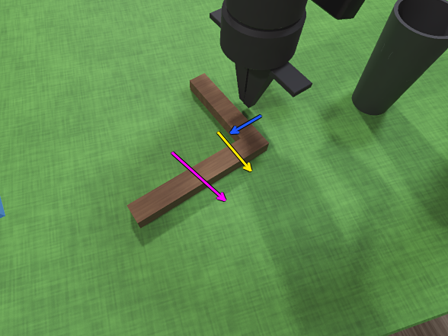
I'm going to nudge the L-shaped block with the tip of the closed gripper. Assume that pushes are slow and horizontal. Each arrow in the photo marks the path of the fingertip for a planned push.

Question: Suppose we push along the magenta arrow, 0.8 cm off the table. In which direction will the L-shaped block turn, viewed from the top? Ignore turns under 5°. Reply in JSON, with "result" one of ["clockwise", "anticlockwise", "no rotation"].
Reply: {"result": "anticlockwise"}
